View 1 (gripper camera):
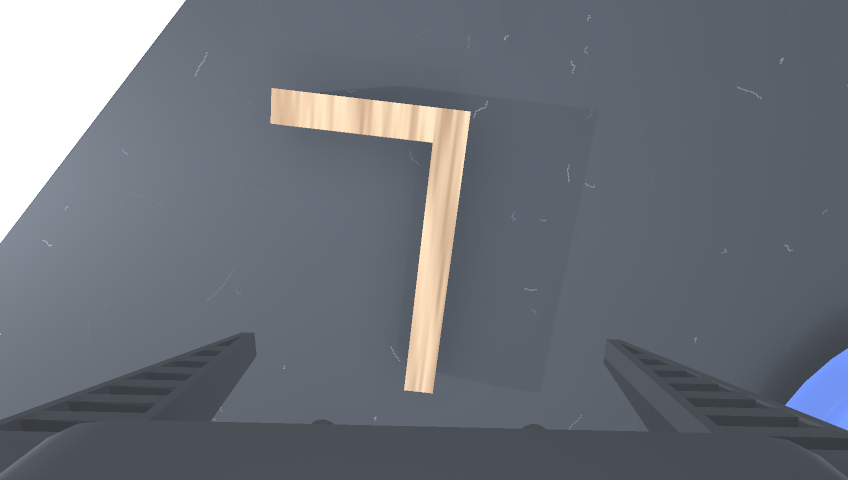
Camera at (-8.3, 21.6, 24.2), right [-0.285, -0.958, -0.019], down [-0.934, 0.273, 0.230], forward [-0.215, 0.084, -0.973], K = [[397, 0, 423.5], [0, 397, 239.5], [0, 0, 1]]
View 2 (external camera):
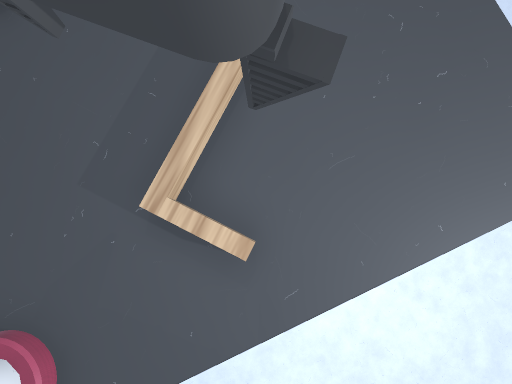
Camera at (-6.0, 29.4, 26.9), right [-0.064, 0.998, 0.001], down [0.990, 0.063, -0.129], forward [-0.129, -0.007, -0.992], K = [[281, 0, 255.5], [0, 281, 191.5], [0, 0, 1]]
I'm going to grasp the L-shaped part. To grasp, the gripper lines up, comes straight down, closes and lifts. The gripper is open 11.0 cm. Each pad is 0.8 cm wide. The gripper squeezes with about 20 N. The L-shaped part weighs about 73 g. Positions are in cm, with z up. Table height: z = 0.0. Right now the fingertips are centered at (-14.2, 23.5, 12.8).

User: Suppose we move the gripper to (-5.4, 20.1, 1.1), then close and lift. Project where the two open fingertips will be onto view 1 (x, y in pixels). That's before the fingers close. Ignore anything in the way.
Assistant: (344, 84) and (545, 86)

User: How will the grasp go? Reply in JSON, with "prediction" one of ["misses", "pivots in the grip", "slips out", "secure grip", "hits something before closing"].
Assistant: {"prediction": "misses"}

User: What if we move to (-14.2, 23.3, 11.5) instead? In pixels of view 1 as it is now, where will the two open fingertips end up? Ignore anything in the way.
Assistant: (275, 324) and (592, 330)

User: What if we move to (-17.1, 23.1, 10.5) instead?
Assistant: (318, 375) and (602, 381)

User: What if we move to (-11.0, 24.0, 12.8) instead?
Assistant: (197, 253) and (565, 259)

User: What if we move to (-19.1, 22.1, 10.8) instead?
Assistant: (357, 418) and (642, 425)

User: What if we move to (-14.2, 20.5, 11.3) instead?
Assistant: (352, 301) and (671, 307)

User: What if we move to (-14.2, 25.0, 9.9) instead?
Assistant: (253, 317) and (533, 322)

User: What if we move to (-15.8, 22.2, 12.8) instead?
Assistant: (309, 375) and (654, 382)

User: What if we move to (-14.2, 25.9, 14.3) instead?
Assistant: (152, 391) and (539, 399)
